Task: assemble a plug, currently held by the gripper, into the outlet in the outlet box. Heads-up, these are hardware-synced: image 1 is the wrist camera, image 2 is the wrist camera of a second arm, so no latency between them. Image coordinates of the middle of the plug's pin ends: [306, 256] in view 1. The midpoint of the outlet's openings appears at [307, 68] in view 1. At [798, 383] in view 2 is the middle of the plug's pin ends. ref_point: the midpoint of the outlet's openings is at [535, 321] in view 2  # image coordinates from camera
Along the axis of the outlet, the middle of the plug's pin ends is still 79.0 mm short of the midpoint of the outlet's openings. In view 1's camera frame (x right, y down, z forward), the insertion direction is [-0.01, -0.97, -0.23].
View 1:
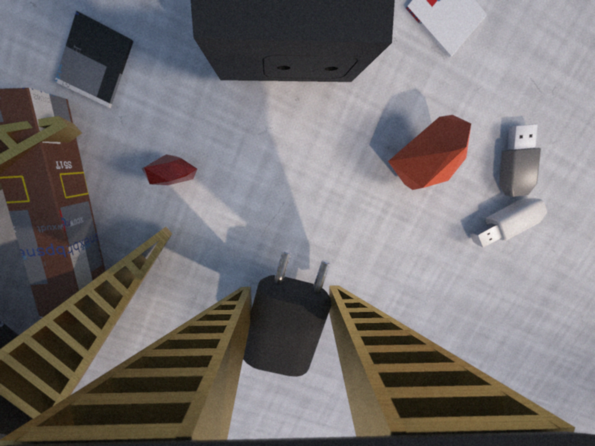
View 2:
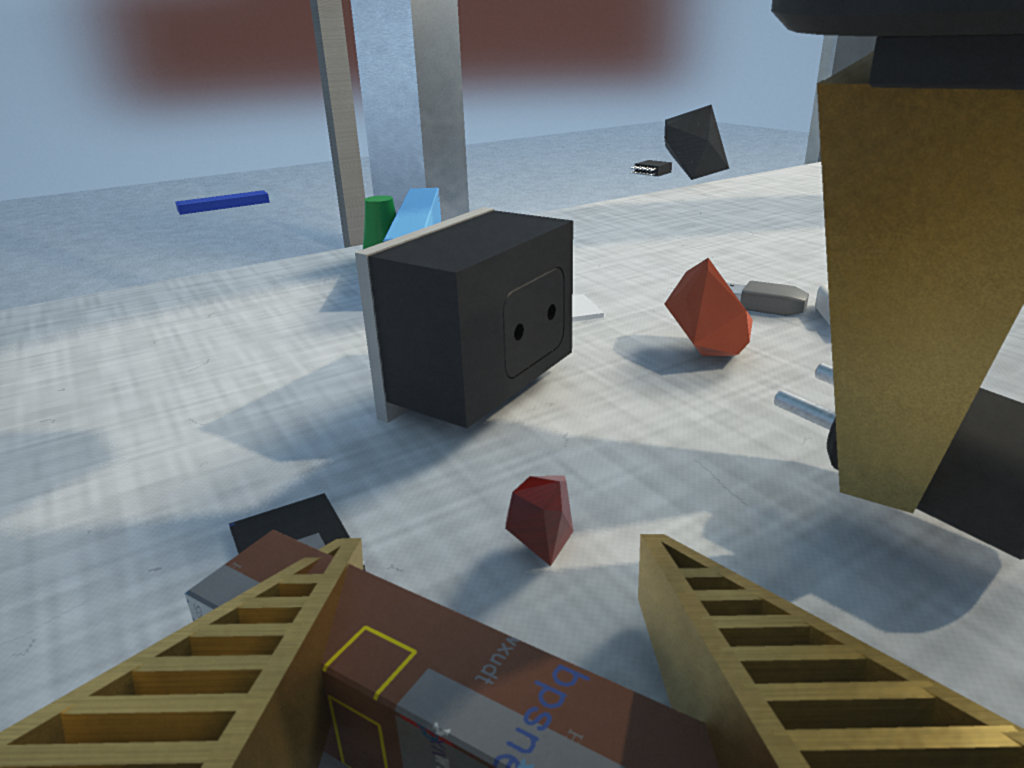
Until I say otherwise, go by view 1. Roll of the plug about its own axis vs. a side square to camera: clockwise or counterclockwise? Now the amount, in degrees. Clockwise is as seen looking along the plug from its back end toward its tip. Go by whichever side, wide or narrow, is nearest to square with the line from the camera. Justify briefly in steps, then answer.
Across its tip, its midline runs from [282, 250] to [330, 262]
Square to the camera, that would run from [283, 248] to [330, 263]
So it's rolled about 9° clockwise
Answer: clockwise, 9 degrees

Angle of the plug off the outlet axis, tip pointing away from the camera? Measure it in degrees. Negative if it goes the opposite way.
-2

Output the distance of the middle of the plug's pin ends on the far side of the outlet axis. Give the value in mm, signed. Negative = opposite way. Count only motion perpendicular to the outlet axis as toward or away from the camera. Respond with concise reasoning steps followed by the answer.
View 1: tip at [306, 256], outlet at [307, 68]
View 2: tip at [798, 383], outlet at [535, 321]
Let g be the gap along the axis, d the offset away from view 1's camera, and s the offset to the right in view 1
s ≈ -0.1 mm
In view 1 it looks 76.2 mm out along the axis: 0.96 g + 0.27 d = 76.2
In view 2 it looks 0.9 mm across the axis (down is positive): 0.84 d - 0.54 s = 0.9
Solving: g = 79.1 mm, d = 1.0 mm
Answer: 1.0

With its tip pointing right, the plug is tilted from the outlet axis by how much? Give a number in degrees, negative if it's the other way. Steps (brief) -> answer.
Tip at [306, 256]
50 mm back along its center line: [279, 344]
If it were straight, that would be at [306, 350]
The difference has a component of 27.1 px left
At about 1.97 px/mm, that's 27.1 / 1.97 = 13.8 mm
Its back end leans asin(13.8 / 50) = 16° that way, so its tip points right
Answer: 16

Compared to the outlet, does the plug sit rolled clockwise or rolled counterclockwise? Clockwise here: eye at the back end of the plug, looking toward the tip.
counterclockwise

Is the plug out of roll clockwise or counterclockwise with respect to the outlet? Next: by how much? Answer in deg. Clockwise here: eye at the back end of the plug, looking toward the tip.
counterclockwise, 4 degrees
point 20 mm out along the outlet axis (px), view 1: [307, 121]
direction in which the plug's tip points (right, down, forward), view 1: [0.27, -0.93, -0.26]
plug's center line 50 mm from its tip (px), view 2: [1017, 475]
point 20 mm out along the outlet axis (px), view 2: [592, 334]
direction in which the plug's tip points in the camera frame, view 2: [-0.65, -0.39, 0.66]
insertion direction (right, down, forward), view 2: [-0.83, -0.23, 0.51]
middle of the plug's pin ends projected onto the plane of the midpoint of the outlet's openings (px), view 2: [535, 324]
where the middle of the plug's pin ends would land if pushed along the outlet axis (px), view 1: [307, 69]
